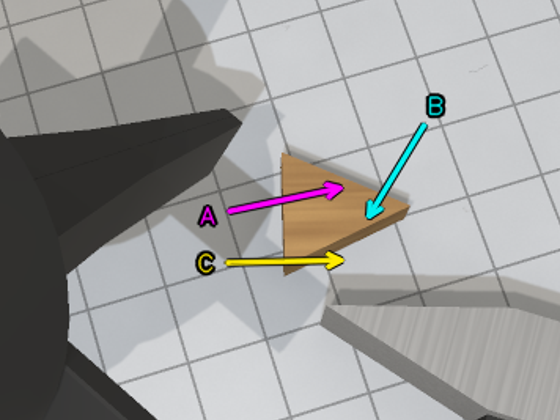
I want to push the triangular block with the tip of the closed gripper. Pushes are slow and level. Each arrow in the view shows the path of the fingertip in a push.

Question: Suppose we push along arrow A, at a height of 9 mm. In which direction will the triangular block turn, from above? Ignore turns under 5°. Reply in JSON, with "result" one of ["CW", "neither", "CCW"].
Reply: {"result": "CW"}
